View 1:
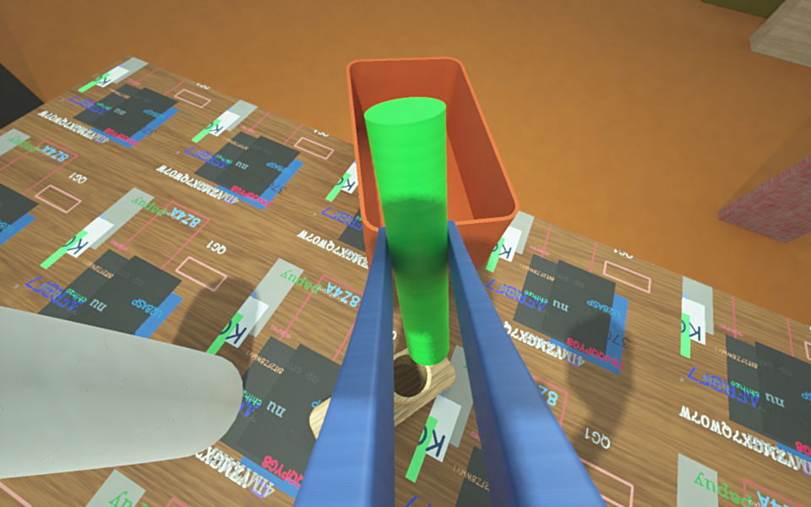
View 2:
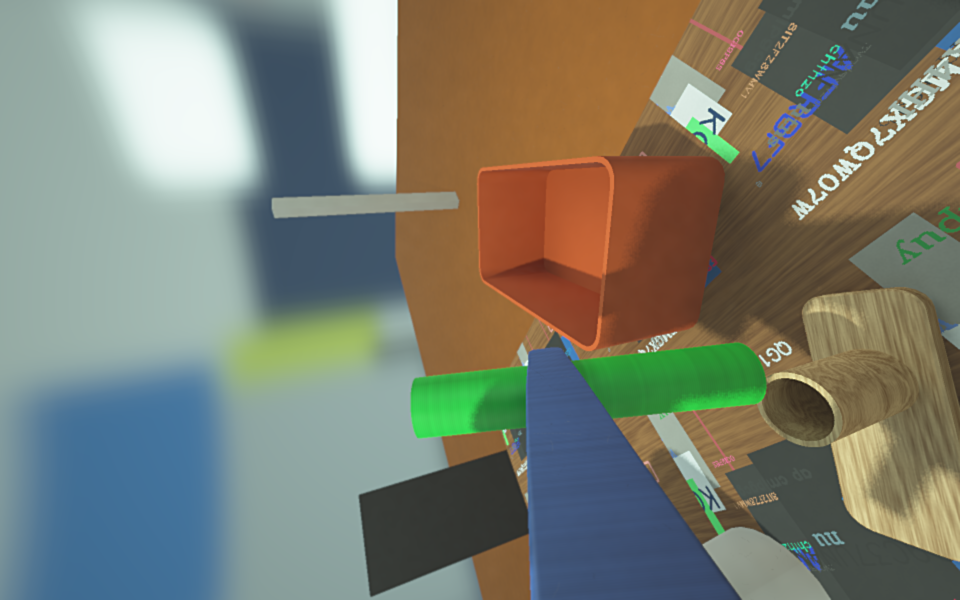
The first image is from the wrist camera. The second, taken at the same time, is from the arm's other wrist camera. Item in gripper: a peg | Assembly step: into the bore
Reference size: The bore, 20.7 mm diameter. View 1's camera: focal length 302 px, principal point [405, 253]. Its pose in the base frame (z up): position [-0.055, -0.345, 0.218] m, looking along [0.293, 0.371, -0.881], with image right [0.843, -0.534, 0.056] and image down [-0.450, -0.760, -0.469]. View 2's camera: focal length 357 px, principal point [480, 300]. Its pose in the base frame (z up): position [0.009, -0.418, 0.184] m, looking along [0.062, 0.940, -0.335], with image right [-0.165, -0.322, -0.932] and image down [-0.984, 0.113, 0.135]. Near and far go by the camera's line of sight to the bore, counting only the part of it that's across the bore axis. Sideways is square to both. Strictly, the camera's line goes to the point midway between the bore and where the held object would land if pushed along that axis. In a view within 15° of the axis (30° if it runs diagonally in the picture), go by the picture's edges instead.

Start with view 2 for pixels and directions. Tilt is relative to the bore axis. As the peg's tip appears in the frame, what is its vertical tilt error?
Tip tilted down
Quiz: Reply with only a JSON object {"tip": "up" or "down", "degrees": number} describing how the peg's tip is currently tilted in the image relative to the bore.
{"tip": "down", "degrees": 11.6}
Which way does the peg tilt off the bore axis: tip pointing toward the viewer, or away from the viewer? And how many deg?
18.9° toward
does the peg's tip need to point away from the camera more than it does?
yes
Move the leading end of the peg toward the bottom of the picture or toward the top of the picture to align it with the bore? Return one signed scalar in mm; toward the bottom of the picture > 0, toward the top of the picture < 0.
15.2
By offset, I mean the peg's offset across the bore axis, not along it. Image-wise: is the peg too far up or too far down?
Too far up
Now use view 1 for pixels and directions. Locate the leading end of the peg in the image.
[428, 346]
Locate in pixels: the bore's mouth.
[407, 375]
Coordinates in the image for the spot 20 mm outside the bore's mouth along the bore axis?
[410, 370]
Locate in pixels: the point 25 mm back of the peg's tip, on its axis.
[425, 315]
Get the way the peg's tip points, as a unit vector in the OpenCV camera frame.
[0.10, 0.74, 0.66]
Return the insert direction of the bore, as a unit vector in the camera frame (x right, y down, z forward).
[-0.06, 0.47, 0.88]
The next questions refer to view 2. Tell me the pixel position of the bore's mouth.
[795, 409]
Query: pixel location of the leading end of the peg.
[743, 372]
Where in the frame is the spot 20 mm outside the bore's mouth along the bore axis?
[754, 424]
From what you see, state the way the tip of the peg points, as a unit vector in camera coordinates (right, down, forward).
[0.99, -0.12, -0.04]
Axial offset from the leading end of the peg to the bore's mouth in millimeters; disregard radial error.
13.3 mm
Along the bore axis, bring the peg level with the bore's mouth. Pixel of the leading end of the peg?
[769, 365]
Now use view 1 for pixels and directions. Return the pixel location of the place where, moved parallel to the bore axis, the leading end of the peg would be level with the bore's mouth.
[425, 351]
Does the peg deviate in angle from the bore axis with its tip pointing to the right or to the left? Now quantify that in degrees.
9.0° right
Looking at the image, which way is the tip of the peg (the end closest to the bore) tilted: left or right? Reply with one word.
right
